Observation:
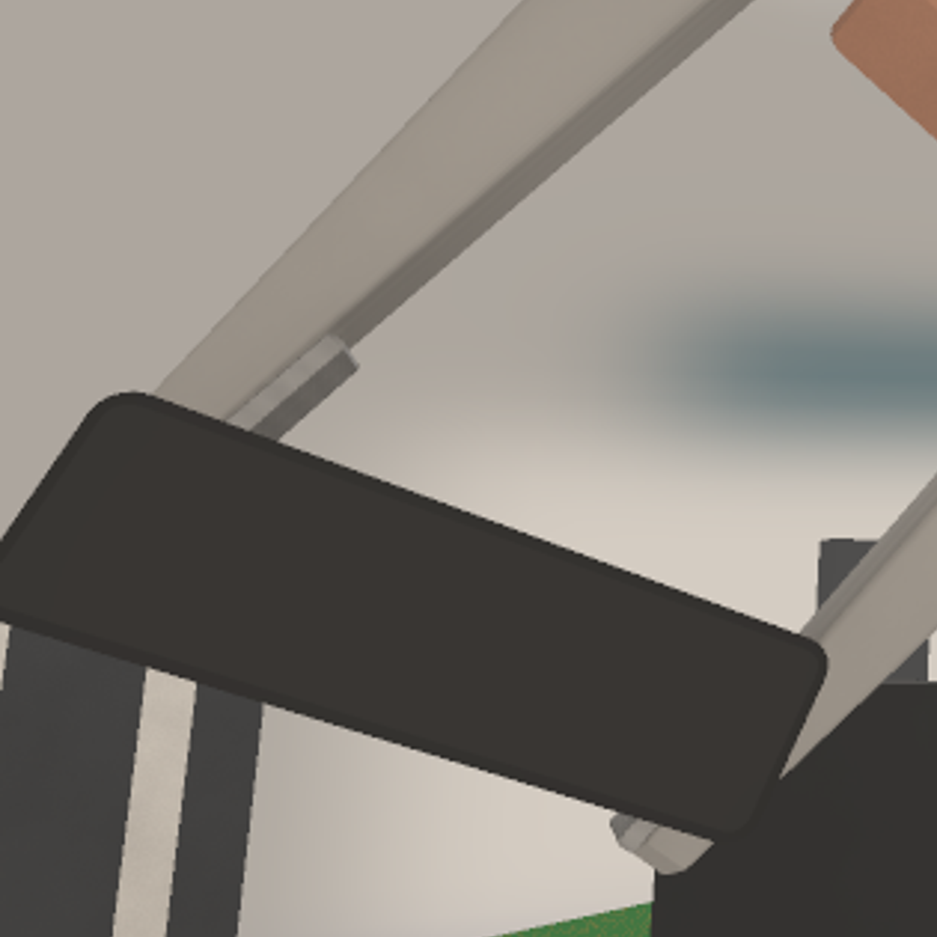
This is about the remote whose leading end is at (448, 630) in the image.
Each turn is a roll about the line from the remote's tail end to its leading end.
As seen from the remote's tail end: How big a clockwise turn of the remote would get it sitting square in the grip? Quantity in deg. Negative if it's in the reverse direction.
-17

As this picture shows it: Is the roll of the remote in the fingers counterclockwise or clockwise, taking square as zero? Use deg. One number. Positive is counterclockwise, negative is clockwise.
17
